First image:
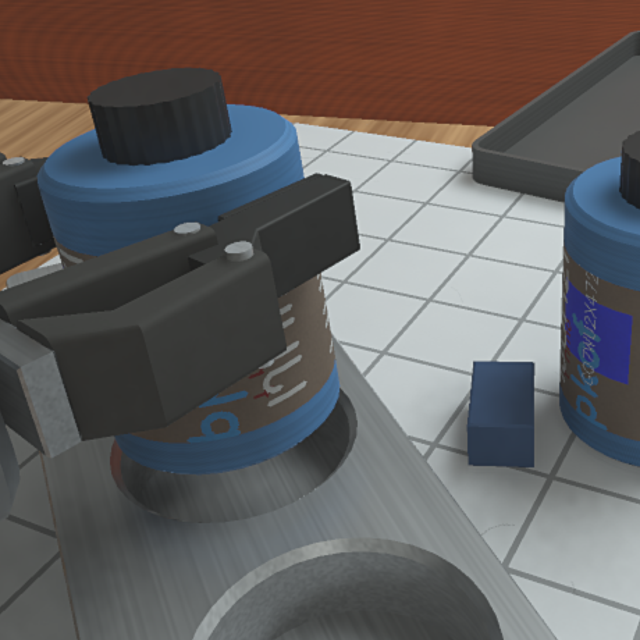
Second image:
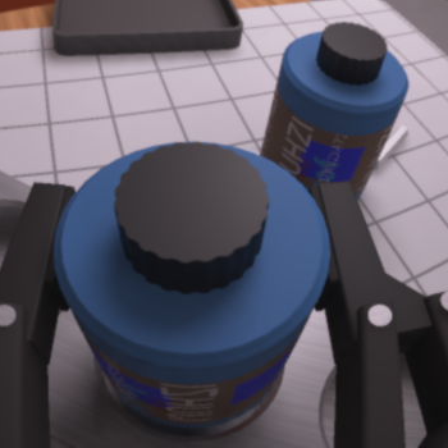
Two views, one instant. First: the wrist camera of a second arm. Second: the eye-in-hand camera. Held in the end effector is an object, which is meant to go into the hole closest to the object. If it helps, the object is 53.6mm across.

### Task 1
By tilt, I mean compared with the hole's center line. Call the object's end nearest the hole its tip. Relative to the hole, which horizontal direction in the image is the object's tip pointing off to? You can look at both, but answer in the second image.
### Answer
Right

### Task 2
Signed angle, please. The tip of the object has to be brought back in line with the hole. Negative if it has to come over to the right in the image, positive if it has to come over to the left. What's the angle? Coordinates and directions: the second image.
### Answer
4°

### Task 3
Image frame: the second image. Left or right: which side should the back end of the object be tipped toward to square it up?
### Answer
Right
